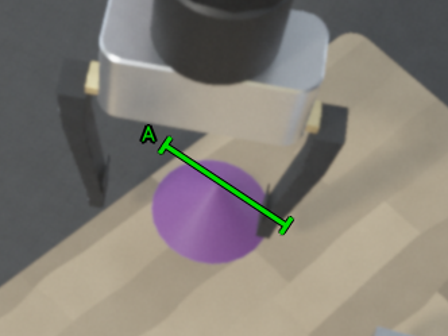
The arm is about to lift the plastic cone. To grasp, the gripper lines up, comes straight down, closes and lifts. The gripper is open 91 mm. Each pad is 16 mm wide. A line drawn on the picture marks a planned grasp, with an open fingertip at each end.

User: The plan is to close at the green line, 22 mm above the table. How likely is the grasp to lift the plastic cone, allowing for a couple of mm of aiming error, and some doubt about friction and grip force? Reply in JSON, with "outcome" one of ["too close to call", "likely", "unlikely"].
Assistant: {"outcome": "unlikely"}
